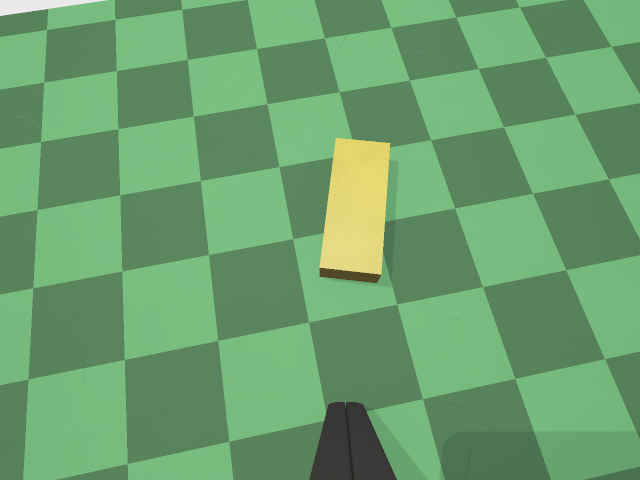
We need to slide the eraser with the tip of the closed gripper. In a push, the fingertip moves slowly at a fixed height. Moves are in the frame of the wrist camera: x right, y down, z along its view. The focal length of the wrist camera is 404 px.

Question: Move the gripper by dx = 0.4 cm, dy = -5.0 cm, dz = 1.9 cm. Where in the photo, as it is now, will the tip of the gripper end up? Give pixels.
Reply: (354, 242)

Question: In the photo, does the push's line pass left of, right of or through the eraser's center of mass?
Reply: Through it

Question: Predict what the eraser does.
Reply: It slides along with almost no turn.
